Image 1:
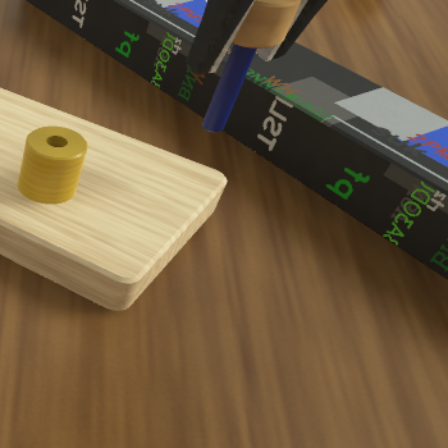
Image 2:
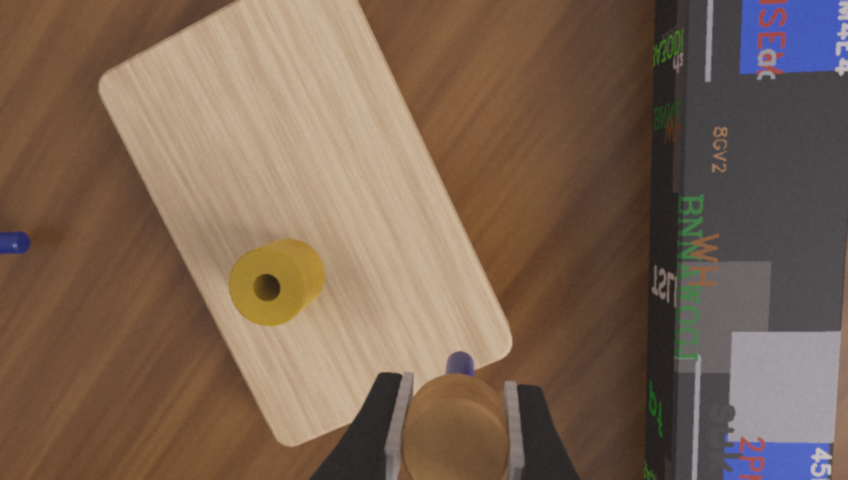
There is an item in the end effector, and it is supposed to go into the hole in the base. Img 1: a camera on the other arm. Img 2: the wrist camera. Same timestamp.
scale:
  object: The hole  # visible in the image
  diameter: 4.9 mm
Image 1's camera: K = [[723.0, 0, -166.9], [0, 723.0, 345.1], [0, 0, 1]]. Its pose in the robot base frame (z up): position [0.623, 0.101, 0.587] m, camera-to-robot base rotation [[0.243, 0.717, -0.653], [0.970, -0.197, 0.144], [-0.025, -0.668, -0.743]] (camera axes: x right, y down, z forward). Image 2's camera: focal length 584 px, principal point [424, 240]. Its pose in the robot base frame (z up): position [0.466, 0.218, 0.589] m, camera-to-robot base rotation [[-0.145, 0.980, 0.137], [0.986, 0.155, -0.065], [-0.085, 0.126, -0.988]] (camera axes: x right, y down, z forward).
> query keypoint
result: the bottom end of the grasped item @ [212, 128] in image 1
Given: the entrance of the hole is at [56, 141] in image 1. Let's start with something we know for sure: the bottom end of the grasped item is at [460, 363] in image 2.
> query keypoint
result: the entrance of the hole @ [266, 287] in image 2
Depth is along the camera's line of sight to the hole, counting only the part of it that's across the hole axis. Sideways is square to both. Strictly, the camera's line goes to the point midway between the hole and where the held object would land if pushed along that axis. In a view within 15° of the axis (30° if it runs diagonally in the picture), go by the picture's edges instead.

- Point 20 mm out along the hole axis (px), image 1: [76, 59]
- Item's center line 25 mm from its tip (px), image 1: [256, 20]
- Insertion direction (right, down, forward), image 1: [0.03, 0.67, 0.74]
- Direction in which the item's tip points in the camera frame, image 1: [0.03, 0.67, 0.74]
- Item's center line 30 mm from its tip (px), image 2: [454, 448]
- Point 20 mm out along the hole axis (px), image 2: [216, 317]
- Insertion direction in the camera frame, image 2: [0.08, -0.13, 0.99]
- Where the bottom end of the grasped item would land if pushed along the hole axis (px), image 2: [460, 360]
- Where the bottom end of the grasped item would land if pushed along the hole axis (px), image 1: [209, 134]
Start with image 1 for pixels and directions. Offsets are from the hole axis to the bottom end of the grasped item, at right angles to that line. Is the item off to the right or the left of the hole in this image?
The right
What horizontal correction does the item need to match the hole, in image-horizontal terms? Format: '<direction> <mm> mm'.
left 32.0 mm
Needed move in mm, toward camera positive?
16.3 mm
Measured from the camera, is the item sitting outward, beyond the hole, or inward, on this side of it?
Outward
